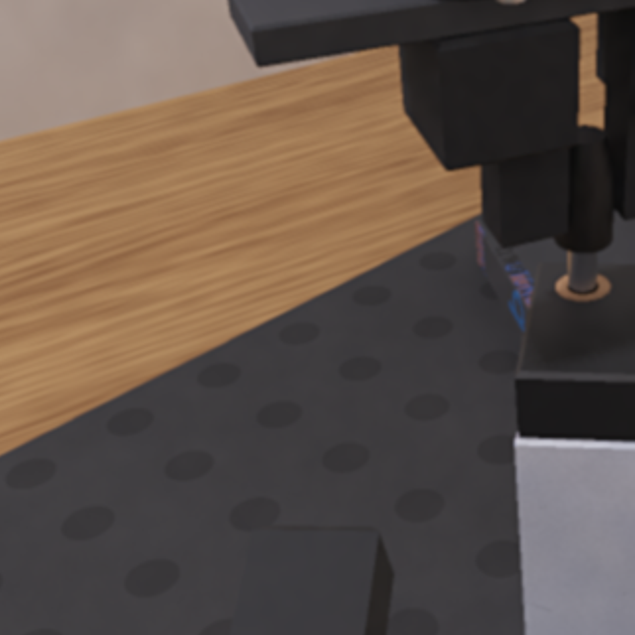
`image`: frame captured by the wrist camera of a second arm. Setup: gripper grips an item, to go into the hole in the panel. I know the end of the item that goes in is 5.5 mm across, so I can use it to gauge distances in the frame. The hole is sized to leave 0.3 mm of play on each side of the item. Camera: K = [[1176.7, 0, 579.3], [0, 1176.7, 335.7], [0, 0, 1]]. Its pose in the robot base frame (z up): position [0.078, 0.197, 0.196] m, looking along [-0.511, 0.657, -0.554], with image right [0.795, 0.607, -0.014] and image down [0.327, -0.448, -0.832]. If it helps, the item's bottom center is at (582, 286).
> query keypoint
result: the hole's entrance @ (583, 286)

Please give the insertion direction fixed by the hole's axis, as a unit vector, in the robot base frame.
[0.00, 0.00, -1.00]
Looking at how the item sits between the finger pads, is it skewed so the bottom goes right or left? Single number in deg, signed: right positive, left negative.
0
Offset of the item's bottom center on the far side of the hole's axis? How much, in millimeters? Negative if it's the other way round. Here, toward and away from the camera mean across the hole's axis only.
-1
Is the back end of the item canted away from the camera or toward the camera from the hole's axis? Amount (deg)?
Toward, 4 degrees
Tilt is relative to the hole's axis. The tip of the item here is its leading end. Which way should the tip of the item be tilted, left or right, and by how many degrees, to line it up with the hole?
Right, 2 degrees
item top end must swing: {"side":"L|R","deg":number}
{"side":"L","deg":2}
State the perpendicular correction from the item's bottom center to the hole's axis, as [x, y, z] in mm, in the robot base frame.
[-0.2, 0.5, 0.0]
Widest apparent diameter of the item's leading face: 20 px
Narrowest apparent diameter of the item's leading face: 12 px
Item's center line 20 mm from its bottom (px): (584, 194)
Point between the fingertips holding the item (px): (584, 217)
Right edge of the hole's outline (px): (599, 286)
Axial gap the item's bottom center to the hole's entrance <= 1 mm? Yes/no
Yes
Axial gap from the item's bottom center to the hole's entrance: 0 mm
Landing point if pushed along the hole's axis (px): (582, 288)
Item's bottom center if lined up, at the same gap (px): (583, 285)
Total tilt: 4 degrees
